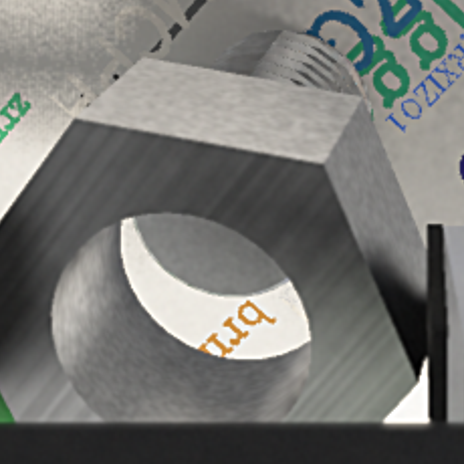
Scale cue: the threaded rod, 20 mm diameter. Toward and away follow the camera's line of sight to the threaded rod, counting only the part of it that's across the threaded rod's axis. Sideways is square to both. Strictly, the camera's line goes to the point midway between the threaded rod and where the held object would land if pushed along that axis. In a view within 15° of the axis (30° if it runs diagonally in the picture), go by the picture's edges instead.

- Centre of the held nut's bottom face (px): [234, 253]
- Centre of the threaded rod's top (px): [225, 208]
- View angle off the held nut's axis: 26.7°
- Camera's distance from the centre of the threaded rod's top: 15.0 cm
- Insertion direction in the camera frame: [0.12, -0.38, 0.92]
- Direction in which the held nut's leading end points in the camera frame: [0.14, -0.38, 0.91]
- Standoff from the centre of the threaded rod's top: 15.0 mm
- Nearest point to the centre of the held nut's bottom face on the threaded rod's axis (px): [186, 268]
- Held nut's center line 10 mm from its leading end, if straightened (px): [207, 300]
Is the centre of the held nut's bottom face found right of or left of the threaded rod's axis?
Right
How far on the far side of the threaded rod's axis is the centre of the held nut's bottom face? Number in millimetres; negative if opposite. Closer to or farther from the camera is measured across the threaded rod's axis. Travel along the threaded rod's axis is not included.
-3.7
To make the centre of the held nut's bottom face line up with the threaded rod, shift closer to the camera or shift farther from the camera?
Farther
